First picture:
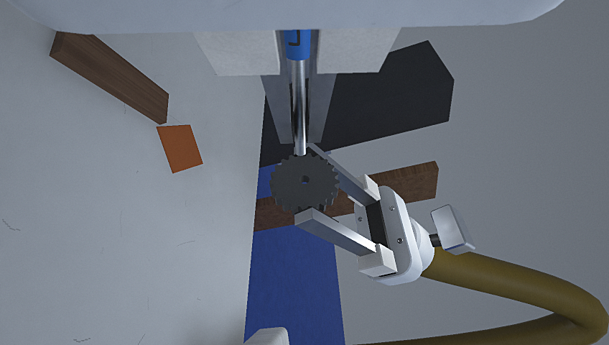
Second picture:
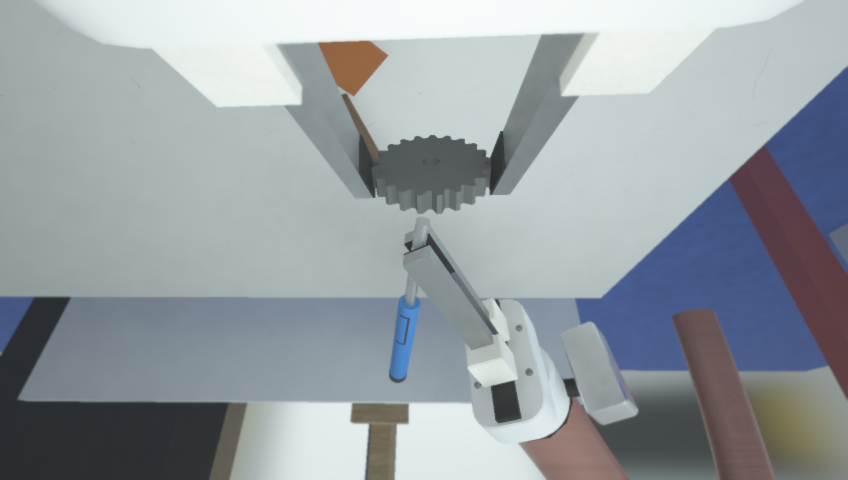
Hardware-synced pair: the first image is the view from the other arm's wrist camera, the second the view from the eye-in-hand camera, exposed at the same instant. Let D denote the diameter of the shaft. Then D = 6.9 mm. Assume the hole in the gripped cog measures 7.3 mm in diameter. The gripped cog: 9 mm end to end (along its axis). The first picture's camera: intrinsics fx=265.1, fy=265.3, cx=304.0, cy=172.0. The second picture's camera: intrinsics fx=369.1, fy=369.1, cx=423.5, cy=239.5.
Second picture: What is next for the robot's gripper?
Tilt the gripped cog's rear end 9.3 degrees to the right, pivoting on its leading end. Move the gripped cog 0.8 mm to the left and 1.9 mm away from the viewer. Then push it straight on.
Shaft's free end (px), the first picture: (300, 152)
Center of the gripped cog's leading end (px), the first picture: (304, 179)
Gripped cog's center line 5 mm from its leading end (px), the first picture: (304, 183)
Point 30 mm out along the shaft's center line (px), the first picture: (301, 183)
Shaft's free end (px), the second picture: (422, 220)
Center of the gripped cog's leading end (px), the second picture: (431, 179)
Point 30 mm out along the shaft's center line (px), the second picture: (431, 166)
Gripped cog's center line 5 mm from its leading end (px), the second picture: (431, 169)
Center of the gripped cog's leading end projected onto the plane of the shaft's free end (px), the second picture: (424, 223)
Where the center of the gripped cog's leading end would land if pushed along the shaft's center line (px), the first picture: (303, 152)
